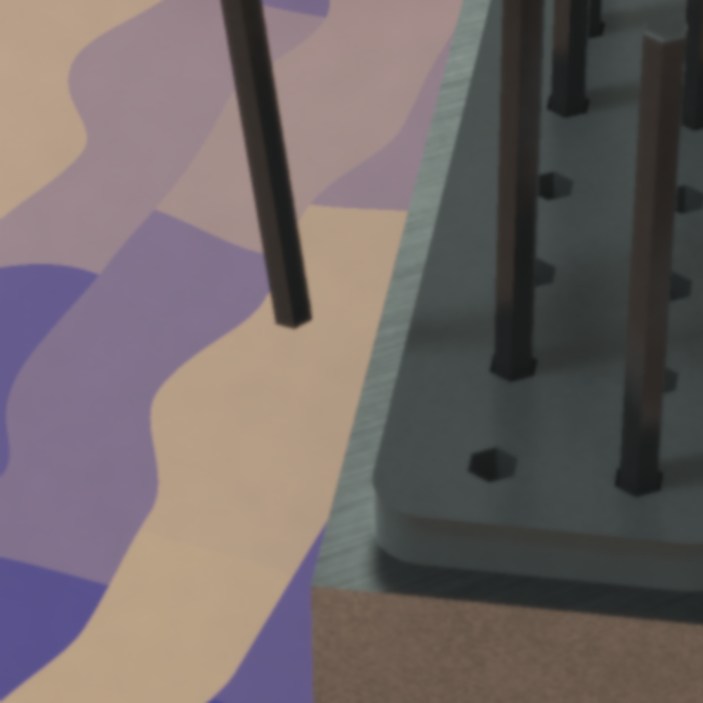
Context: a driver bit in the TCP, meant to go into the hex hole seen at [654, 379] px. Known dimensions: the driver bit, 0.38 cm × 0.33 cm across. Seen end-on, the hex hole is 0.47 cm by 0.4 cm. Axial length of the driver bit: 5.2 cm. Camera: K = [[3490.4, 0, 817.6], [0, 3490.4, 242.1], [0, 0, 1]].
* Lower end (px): (293, 316)
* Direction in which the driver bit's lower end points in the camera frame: [0.02, 0.73, 0.68]
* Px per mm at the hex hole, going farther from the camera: 7.3
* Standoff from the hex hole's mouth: 4 mm
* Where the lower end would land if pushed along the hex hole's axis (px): (294, 348)
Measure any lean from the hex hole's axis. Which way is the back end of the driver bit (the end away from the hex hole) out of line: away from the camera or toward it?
Toward it
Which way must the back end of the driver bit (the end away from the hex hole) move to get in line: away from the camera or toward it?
Away from the camera
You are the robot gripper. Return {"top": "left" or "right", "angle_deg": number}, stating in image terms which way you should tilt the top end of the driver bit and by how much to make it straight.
{"top": "right", "angle_deg": 5.5}
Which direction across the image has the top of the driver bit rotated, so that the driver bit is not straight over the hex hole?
Left
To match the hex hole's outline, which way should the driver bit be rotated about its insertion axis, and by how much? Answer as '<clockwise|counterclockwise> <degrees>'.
clockwise 13.5
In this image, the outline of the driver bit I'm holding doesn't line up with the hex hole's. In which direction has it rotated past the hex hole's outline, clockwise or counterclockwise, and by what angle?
Counterclockwise, 13.5°.
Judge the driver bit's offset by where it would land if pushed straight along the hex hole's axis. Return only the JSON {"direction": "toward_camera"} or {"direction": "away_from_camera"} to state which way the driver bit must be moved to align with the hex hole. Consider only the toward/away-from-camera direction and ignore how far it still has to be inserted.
{"direction": "toward_camera"}
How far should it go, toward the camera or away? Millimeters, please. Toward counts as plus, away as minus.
+4 mm
